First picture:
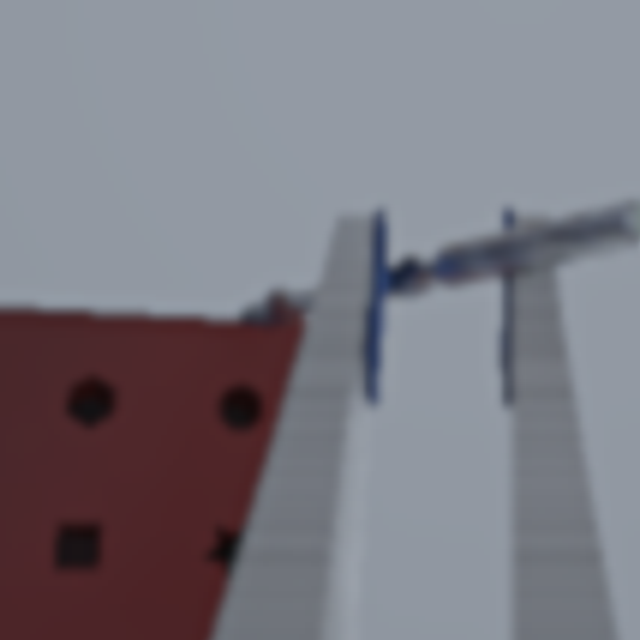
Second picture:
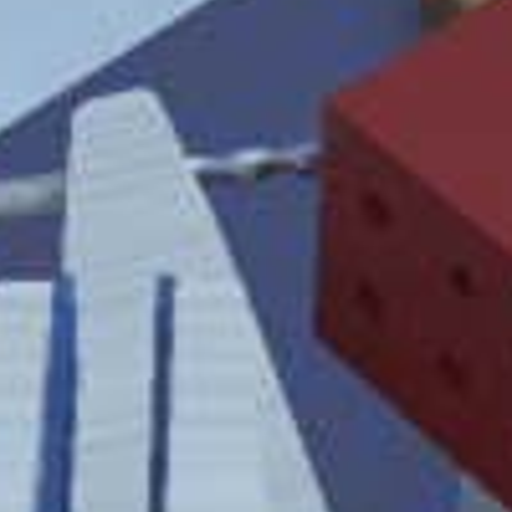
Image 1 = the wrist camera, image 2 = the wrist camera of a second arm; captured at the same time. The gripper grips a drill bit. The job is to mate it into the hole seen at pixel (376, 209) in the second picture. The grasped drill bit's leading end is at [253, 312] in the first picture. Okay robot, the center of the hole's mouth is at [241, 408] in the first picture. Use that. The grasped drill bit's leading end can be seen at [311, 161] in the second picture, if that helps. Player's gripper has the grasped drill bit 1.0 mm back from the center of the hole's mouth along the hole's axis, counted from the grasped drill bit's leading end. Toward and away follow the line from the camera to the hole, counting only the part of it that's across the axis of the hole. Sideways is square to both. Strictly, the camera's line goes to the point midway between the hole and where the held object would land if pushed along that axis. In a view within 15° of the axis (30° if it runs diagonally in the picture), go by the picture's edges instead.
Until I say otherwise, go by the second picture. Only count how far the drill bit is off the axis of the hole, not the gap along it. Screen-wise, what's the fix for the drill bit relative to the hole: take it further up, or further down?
Take it further down on the screen.

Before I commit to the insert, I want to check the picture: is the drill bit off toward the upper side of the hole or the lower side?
It's off toward the upper side in the picture.

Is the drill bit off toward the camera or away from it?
away

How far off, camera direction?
4.7 mm too far from the camera.

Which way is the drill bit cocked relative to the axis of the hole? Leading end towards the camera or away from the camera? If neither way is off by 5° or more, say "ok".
Away

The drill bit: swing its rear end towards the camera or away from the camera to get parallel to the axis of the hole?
Away
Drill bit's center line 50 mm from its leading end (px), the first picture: [616, 228]
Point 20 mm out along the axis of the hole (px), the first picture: [264, 370]
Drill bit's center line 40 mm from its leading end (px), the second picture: [53, 194]
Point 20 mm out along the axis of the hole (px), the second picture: [230, 301]
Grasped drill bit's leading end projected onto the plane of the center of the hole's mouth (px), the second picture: [318, 157]
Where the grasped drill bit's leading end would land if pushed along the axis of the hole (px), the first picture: [252, 314]

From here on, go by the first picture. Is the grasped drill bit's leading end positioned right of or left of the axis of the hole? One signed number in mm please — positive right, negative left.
0.6

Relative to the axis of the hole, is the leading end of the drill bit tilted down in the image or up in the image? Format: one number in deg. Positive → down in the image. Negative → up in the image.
-2
